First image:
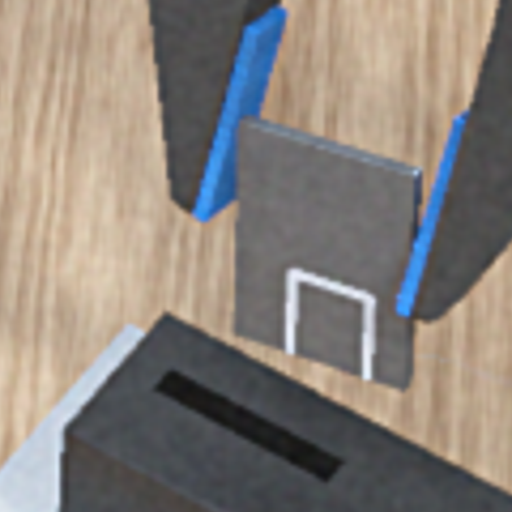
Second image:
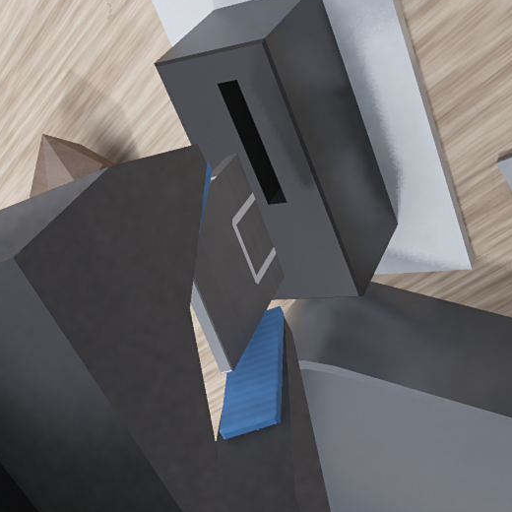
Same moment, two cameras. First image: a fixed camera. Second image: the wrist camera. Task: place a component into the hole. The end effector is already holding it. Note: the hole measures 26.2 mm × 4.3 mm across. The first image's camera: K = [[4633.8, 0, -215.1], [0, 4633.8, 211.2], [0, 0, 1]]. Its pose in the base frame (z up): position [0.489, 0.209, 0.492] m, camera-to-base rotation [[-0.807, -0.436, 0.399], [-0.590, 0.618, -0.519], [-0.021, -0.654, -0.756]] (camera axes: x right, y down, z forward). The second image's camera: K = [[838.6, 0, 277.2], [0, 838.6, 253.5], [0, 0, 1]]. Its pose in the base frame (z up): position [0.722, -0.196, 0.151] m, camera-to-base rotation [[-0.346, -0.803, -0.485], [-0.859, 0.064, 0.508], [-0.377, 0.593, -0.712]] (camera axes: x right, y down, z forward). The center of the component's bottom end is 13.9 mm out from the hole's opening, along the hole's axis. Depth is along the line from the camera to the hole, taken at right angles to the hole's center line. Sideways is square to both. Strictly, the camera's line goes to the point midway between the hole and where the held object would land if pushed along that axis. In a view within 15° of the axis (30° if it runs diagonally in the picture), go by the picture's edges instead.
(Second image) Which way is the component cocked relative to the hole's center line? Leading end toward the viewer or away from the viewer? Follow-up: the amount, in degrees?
15.4° away

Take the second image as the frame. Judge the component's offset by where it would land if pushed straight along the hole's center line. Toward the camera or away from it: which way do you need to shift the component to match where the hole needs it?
Toward

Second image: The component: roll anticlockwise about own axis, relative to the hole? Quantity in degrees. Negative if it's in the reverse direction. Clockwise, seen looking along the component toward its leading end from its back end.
2.9

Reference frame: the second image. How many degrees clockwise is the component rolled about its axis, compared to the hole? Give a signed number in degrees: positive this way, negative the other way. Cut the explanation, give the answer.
-2.9
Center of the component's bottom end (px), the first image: (321, 360)
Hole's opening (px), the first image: (248, 425)
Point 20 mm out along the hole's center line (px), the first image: (257, 324)
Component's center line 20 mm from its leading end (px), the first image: (326, 226)
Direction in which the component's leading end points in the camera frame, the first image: [0.03, 0.83, 0.55]
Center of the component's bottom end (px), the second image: (256, 217)
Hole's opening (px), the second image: (253, 145)
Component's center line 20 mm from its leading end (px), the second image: (222, 266)
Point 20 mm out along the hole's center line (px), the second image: (206, 204)
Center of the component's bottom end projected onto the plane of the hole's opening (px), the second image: (286, 175)
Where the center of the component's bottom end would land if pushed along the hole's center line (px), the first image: (314, 429)
